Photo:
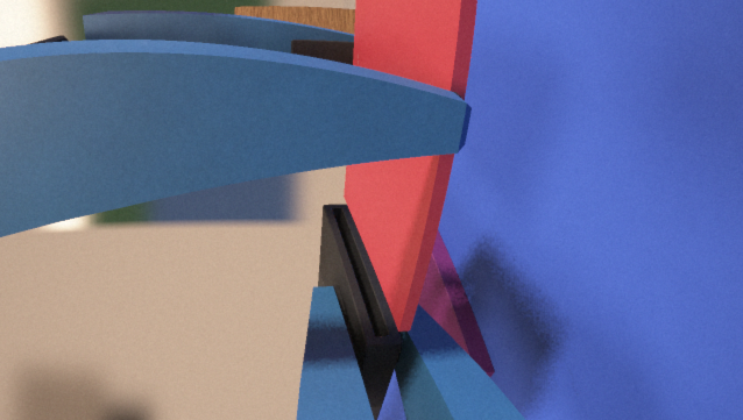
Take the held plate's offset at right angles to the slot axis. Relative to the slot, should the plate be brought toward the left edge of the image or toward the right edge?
It should be brought toward the left edge.
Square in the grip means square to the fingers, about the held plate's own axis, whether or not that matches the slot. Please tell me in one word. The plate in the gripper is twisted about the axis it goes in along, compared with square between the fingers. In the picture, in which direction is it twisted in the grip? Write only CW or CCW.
CCW
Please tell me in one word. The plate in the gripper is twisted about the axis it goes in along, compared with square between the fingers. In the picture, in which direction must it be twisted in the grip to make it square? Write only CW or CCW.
CW
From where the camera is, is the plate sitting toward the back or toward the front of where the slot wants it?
front
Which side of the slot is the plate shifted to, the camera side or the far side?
The camera side, 6.7 mm.
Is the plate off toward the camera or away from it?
toward
